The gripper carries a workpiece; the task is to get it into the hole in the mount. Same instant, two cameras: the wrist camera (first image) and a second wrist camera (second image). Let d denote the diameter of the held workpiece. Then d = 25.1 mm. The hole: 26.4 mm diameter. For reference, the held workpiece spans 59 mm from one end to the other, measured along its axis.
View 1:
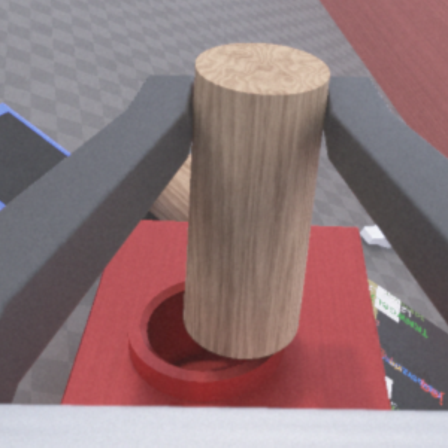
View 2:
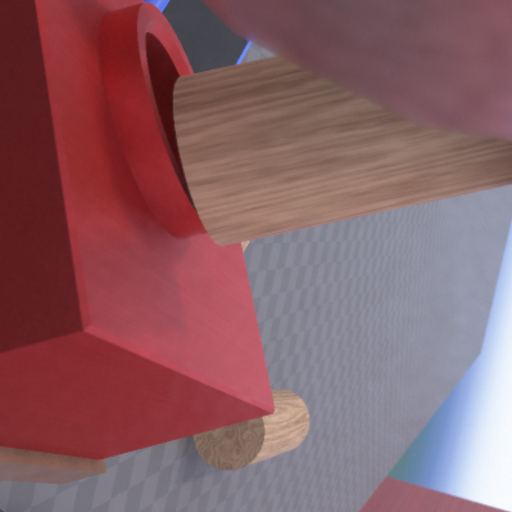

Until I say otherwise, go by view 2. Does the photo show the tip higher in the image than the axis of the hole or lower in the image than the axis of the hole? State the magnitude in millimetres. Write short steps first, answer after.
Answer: Tip at (203, 162), hole at (185, 118)
Gap along the axis ≈ 1.2 mm
Pushed straight in, it lands at (195, 164)
Its miss has a component of 47.3 px down in the image
Scale that way ≈ 6.93 px/mm
Offset = 47.3 / 6.93 = 6.8 mm
Answer: 6.8 mm lower
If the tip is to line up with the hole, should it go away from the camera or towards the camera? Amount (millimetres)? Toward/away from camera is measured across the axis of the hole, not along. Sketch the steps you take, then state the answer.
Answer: View 2: tip at (203, 162), hole at (185, 118)
View 1: tip at (241, 316), hole at (207, 321)
Let g be the gap along the axis, d the offset away from view 2's camera, and s the offset downward in view 2
s ≈ 6.8 mm
In view 2 it looks 0.5 mm out along the axis: 0.98 g + 0.22 d - 0.01 s = 0.5
In view 1 it looks 0.8 mm out along the axis: 0.74 g + 0.62 d + 0.26 s = 0.8
Solving: g = 1.3 mm, d = -3.1 mm
Answer: 3.1 mm away
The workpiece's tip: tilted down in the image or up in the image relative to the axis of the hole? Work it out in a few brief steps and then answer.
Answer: Tip at (203, 162)
20 mm back along its center line: (336, 133)
If it were straight, that would be at (335, 126)
The difference has a component of 7.3 px down in the image
At about 6.96 px/mm, that's 7.3 / 6.96 = 1.0 mm
Its tail end leans asin(1.0 / 20) = 3° that way, so its tip points up in the image
Answer: Up
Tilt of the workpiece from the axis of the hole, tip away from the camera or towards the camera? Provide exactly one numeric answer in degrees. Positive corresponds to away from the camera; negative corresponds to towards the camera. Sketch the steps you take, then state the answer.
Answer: If it were straight, the workpiece would be seen about 78° from end-on
It's seen about 77° from end-on
Its tail end leans 78 - 77 = 1° towards the camera, so its tip points away from the camera
Answer: +1
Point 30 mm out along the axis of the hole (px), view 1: (206, 205)
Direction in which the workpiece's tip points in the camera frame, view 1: [-0.07, 0.91, 0.41]
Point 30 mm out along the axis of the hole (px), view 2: (380, 64)
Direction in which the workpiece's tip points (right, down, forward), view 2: [-0.98, 0.21, 0.03]
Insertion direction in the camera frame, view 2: [-0.97, 0.26, 0.02]
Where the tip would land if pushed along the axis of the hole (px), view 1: (241, 320)
